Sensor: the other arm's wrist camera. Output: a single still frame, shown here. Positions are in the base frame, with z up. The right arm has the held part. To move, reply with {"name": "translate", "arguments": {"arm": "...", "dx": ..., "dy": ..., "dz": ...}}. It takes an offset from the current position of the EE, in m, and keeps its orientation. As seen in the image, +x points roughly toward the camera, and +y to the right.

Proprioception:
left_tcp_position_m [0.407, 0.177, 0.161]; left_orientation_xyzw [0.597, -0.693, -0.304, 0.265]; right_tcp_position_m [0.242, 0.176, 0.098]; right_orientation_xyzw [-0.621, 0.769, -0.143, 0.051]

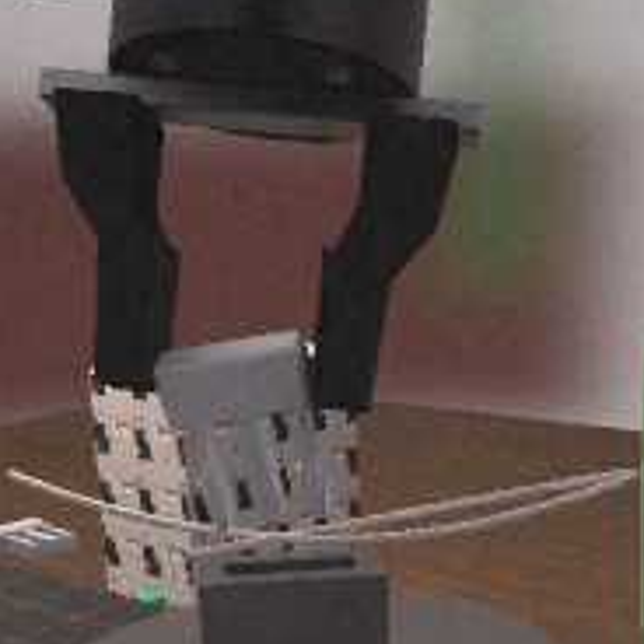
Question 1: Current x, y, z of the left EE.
[0.407, 0.177, 0.161]

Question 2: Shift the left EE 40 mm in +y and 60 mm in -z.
{"name": "translate", "arguments": {"arm": "left", "dx": 0.000, "dy": 0.040, "dz": -0.060}}
